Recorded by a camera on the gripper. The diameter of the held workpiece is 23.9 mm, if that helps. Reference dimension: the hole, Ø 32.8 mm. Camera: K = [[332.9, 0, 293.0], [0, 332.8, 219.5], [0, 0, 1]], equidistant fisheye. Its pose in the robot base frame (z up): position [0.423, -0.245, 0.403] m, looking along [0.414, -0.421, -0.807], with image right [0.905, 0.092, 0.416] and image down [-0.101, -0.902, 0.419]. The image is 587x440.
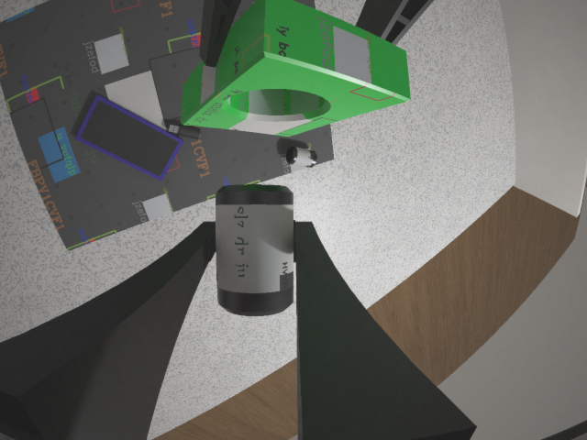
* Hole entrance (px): (276, 107)
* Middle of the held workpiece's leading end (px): (254, 186)
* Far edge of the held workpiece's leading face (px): (255, 188)
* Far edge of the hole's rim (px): (274, 120)
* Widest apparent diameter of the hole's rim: 97 px
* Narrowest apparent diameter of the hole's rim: 29 px
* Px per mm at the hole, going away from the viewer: 0.9
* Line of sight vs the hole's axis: 72°
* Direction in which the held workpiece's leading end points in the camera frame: [0.00, -1.00, -0.03]
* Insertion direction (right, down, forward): [0.00, -1.00, -0.03]
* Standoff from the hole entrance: 27.5 mm
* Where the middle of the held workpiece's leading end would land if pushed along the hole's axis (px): (255, 100)
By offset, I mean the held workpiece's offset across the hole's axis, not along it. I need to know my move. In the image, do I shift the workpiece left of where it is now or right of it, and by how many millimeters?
Right of it, 6.7 mm
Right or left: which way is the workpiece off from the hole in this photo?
It's off to the left.
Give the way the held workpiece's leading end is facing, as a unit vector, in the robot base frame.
[0.09, 0.92, -0.39]
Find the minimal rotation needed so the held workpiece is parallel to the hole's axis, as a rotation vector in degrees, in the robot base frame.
[0, 0, 0]
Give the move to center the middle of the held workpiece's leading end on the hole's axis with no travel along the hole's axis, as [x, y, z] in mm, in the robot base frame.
[8.8, -2.5, -3.8]
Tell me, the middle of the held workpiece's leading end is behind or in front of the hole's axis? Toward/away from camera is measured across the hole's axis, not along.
In front
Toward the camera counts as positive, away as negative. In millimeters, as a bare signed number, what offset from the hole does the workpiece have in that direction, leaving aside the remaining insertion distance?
7.2
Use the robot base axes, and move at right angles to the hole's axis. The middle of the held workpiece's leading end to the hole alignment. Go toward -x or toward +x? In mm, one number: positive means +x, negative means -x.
+8.8
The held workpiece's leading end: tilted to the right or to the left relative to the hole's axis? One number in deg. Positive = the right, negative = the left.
0
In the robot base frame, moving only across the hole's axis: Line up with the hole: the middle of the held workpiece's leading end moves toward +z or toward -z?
-z
